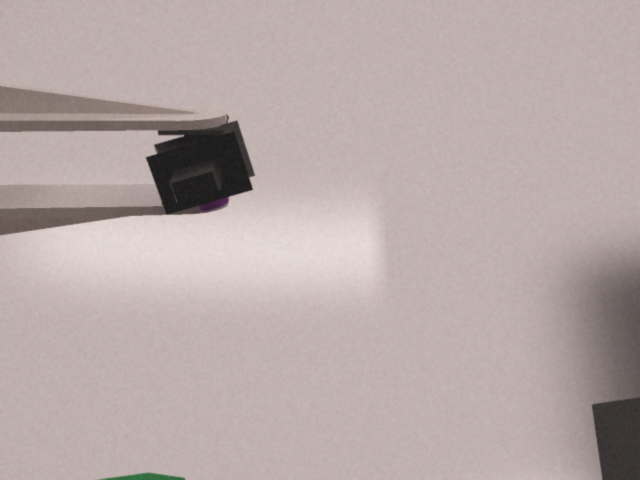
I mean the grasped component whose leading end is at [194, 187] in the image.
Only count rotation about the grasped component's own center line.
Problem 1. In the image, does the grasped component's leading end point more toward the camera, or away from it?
Toward

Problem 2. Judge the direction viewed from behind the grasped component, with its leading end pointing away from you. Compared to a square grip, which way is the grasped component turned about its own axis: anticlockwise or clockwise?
Clockwise
